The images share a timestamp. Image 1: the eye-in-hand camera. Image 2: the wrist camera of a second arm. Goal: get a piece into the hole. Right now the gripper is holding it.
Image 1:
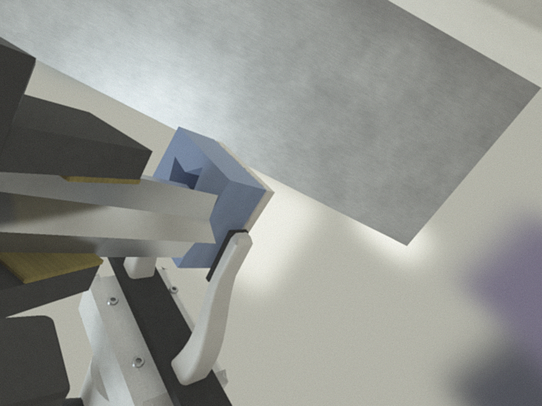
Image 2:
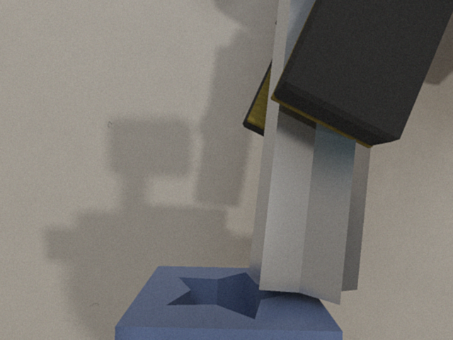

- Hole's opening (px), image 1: [178, 193]
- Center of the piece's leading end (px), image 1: [193, 220]
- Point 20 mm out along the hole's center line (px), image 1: [125, 183]
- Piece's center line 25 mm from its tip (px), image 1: [126, 211]
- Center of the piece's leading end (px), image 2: [300, 283]
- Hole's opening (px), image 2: [228, 290]
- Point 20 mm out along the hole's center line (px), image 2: [230, 200]
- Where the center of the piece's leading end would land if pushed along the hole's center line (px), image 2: [300, 292]
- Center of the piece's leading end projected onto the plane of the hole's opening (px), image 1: [197, 220]
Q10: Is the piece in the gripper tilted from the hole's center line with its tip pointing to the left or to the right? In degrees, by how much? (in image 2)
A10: 5° left
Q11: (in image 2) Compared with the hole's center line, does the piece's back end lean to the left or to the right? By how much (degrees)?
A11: 5° right
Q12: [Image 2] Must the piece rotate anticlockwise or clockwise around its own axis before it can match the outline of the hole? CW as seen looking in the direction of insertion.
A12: Clockwise
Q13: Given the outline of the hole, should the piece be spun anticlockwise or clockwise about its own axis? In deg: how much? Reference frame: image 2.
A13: 4° clockwise
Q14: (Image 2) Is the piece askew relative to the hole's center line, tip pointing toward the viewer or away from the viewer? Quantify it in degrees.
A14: 3° toward
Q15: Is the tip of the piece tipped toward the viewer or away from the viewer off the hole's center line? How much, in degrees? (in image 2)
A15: 3° toward
